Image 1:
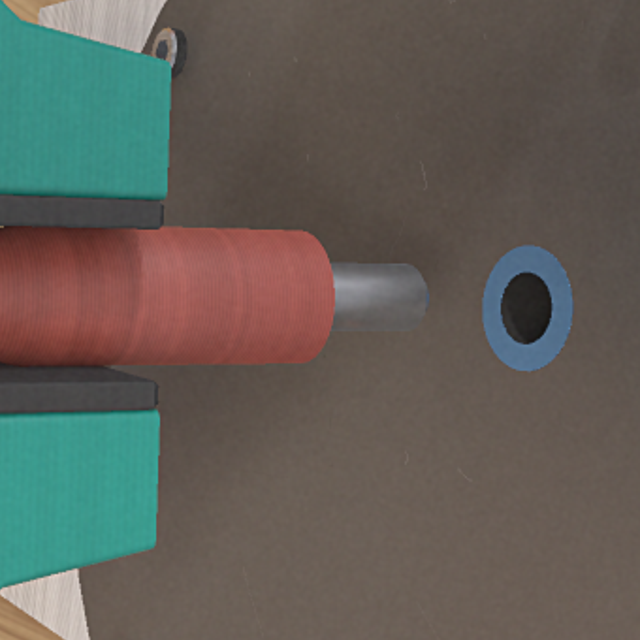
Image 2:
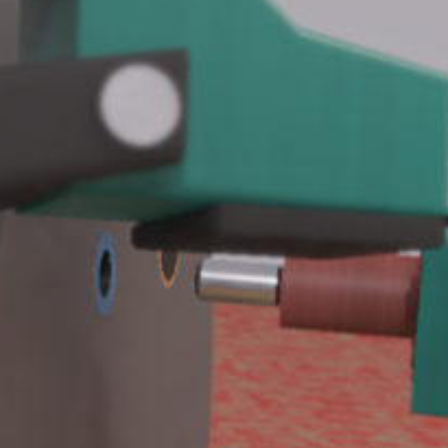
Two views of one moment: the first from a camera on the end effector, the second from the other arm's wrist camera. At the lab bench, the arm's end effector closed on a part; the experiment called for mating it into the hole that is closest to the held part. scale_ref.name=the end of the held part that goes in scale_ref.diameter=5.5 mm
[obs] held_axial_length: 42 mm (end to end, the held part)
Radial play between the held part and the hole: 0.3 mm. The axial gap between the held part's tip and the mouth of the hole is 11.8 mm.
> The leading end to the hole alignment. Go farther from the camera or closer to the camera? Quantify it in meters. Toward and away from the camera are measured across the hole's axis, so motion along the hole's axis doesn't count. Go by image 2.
Farther, 0.0002 m

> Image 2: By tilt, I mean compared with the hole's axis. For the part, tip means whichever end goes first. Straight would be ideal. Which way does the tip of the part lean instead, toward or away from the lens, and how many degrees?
Toward the lens, 3.4°

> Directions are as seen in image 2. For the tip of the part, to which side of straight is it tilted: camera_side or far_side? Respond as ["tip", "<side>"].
["tip", "camera_side"]

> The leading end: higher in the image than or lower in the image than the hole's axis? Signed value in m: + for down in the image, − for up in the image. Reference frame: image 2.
0.0001

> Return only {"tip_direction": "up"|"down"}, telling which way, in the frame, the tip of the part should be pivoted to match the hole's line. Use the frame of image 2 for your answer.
{"tip_direction": "down"}

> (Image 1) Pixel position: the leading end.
(414, 297)

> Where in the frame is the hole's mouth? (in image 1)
(526, 308)

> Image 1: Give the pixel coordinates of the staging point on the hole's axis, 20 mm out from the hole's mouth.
(331, 294)

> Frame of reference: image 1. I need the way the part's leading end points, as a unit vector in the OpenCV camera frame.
[0.93, 0.03, 0.37]

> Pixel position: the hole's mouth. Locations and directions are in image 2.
(105, 273)

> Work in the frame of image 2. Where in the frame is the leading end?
(196, 279)

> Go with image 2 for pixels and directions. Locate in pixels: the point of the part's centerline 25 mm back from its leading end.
(395, 295)

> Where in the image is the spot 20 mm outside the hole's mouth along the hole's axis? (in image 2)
(261, 281)

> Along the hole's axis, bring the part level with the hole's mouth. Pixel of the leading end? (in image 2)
(104, 274)

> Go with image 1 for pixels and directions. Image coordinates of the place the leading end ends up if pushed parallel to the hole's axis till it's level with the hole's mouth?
(525, 305)

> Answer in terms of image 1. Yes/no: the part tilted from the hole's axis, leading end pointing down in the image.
No

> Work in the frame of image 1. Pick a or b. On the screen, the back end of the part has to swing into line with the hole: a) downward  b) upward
b
